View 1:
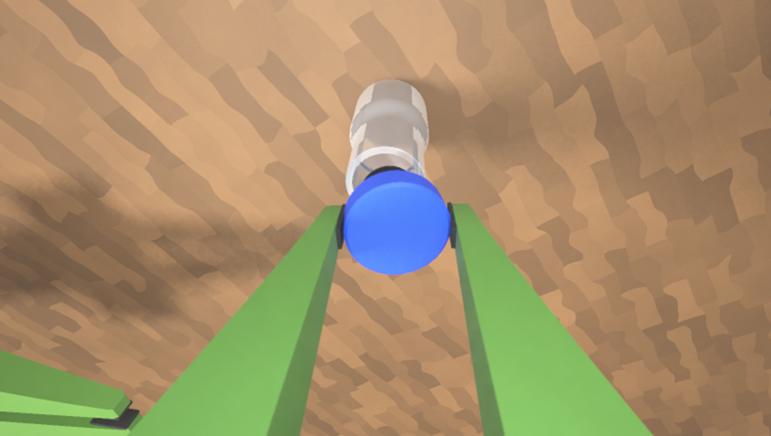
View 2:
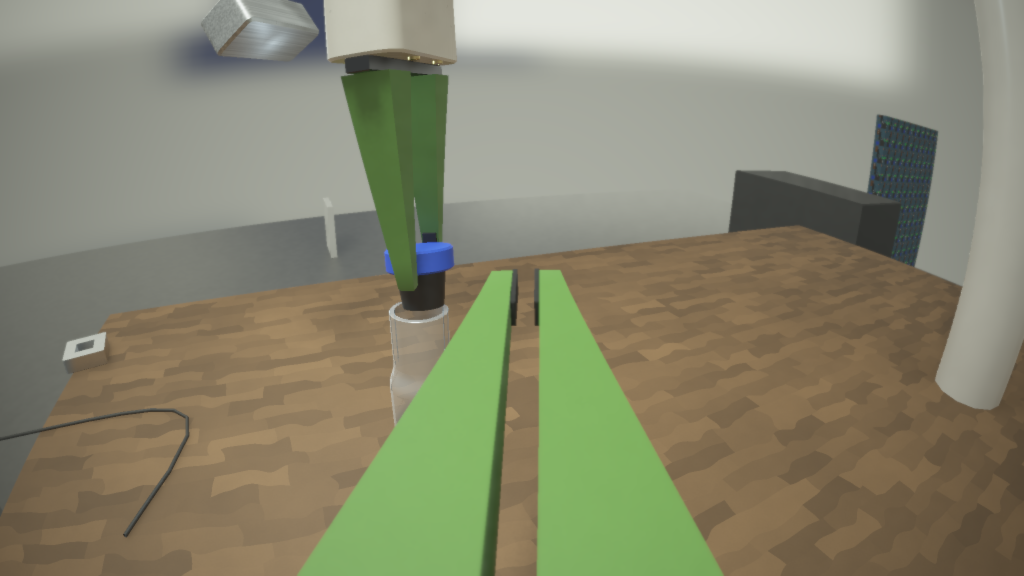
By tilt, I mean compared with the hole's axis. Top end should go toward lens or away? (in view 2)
toward
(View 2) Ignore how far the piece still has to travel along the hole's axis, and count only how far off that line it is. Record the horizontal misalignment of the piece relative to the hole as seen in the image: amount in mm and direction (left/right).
2.5 mm right
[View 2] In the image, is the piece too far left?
No
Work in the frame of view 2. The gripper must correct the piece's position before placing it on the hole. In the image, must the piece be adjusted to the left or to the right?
To the left
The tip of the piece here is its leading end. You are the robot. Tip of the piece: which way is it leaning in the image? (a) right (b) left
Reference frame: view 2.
a
